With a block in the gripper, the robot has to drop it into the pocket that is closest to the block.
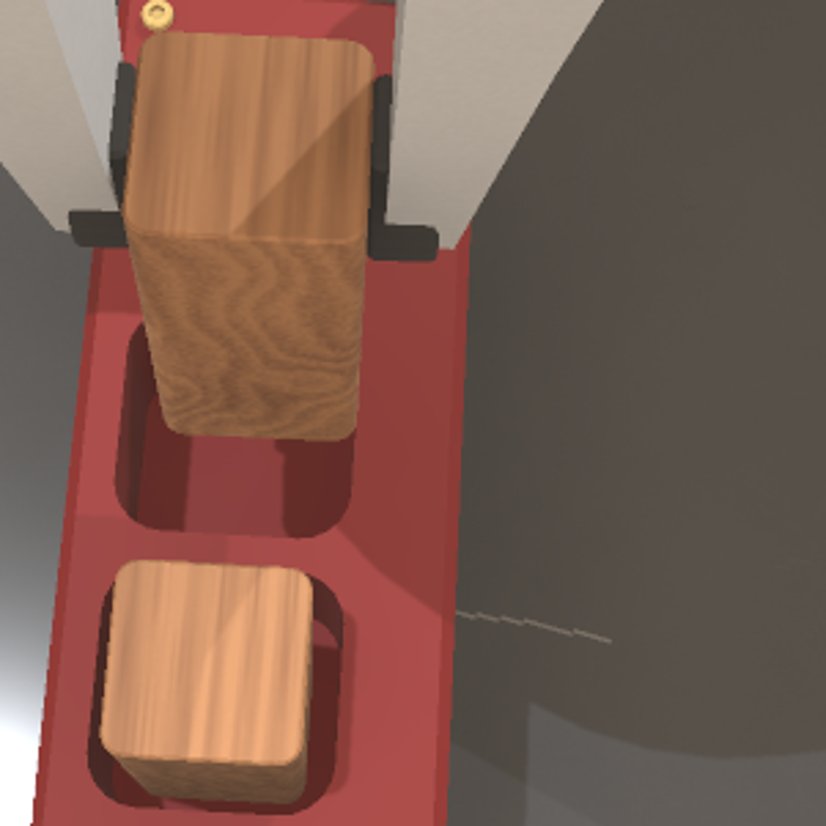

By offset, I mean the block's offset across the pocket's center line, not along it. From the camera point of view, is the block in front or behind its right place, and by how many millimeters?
Behind, 1.9 mm

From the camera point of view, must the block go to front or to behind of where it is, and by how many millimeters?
To front, 1.9 mm

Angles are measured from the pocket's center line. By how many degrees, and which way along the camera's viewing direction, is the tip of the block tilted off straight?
6° toward the camera

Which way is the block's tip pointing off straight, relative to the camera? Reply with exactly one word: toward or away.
toward

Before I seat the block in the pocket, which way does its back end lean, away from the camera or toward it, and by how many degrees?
Away from the camera, by 6 degrees.

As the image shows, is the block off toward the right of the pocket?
Yes

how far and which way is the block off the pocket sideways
3.9 mm right

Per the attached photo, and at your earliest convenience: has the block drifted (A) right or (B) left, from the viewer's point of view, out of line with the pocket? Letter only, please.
A
